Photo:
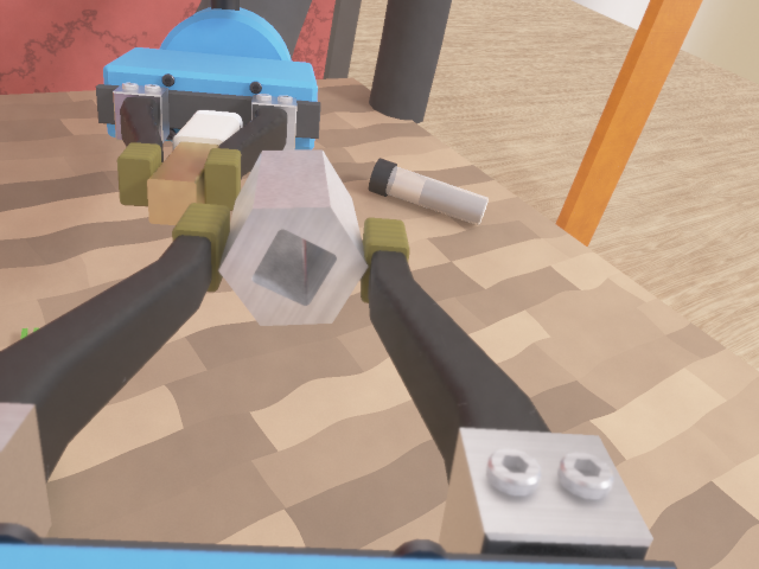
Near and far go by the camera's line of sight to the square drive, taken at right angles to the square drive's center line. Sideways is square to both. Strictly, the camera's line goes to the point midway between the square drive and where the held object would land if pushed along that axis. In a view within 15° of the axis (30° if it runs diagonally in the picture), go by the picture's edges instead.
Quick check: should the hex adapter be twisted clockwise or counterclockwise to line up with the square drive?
counterclockwise
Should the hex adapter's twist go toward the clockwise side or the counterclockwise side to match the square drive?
counterclockwise
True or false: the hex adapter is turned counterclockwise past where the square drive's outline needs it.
False
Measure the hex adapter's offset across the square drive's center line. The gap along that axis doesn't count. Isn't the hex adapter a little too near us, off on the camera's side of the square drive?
Yes
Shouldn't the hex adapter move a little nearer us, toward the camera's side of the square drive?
No
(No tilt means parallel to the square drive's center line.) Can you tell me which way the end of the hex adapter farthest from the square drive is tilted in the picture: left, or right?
Right
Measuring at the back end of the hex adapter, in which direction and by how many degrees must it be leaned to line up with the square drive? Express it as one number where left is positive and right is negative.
+3°
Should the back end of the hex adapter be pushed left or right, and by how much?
Left, 3°
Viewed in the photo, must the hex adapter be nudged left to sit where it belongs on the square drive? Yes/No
Yes
